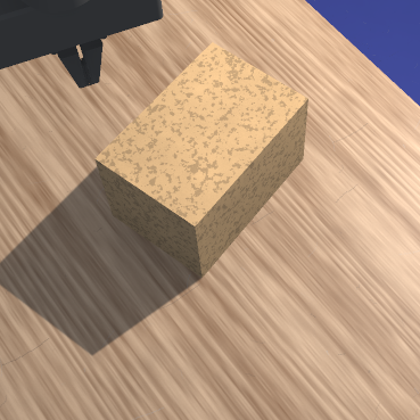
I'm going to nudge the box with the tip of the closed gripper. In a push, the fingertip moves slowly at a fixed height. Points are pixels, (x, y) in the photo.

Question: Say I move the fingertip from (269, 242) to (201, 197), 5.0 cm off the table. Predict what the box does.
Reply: It slides, and turns clockwise by about 20° (seen from above).

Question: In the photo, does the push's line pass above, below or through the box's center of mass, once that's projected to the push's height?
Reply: Below it

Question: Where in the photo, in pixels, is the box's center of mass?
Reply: (207, 159)
